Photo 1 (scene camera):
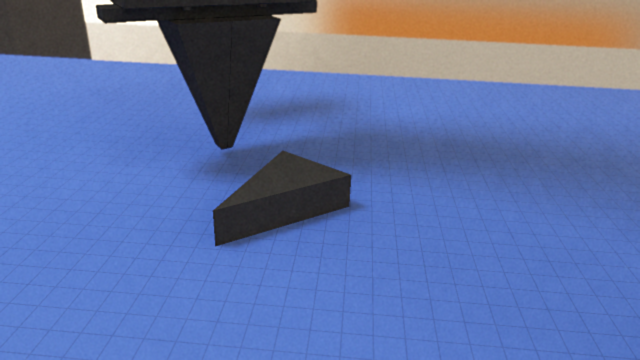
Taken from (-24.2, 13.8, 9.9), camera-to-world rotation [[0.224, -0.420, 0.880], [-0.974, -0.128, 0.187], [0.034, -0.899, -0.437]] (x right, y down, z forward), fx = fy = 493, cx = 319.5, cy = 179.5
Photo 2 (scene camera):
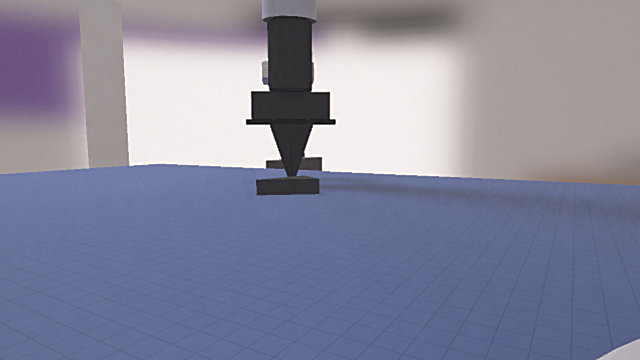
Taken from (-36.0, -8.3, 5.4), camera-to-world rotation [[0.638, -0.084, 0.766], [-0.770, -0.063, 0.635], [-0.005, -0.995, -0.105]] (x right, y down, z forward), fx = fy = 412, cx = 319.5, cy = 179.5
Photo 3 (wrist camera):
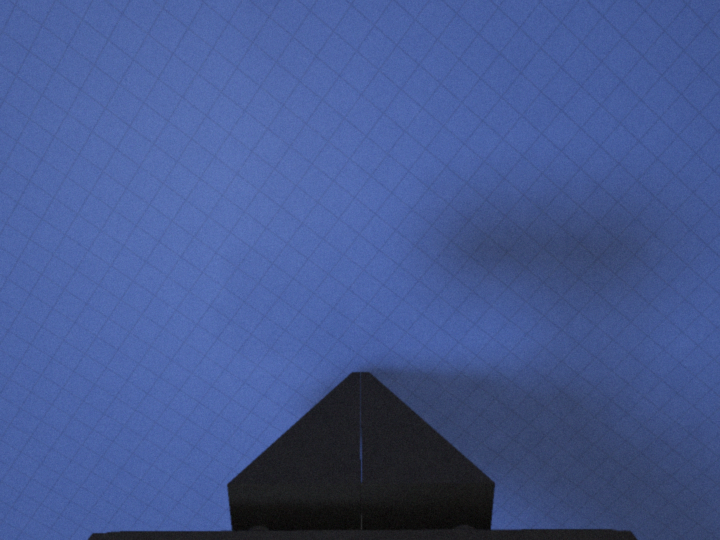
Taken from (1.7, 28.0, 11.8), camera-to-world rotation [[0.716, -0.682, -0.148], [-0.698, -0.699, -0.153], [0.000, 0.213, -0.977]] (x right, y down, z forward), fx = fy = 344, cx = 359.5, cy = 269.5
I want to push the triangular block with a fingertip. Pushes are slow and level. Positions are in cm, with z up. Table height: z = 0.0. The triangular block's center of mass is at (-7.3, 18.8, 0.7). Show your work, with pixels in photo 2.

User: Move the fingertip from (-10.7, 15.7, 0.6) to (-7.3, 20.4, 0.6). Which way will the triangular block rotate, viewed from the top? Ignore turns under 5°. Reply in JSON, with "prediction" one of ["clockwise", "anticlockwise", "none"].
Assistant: Center of mass: (293, 185)
Path: (292, 193) to (281, 185)
Looking along the push, its line passes 1.0 cm left of the center of mass.
Pushing on the left turns it clockwise.
Answer: {"prediction": "clockwise"}
